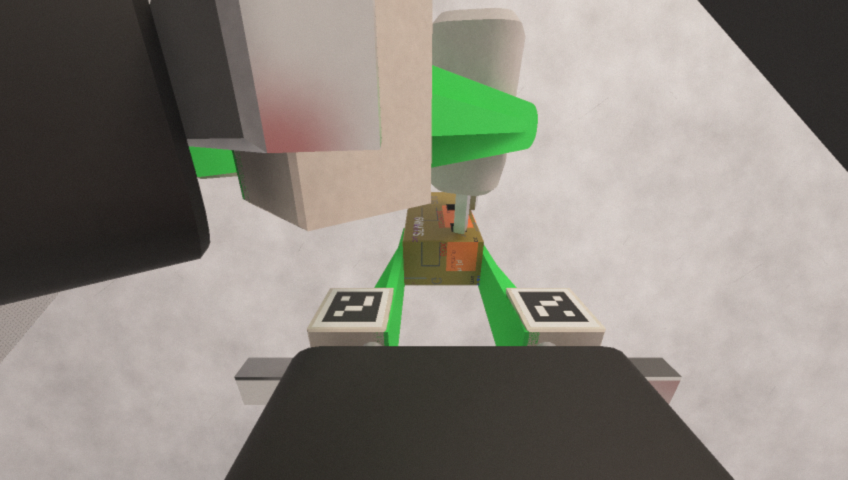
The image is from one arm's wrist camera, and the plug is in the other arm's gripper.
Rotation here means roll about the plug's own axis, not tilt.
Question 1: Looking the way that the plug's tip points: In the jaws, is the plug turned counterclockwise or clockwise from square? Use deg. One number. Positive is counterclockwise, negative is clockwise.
24

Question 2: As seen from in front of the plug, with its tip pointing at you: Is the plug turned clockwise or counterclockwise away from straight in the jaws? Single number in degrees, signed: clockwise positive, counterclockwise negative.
24
